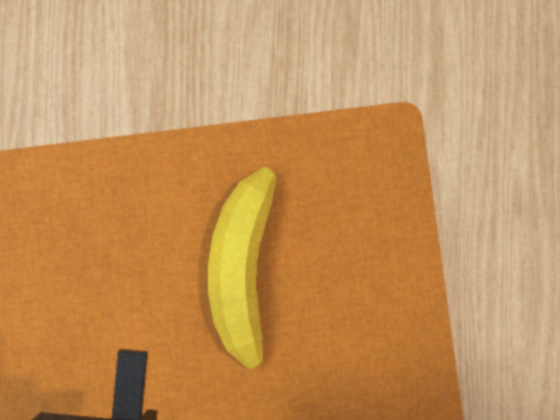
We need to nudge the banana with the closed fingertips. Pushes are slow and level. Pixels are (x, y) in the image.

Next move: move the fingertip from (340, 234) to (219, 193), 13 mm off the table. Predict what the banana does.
It slides, and turns counterclockwise by about 30° (seen from above).
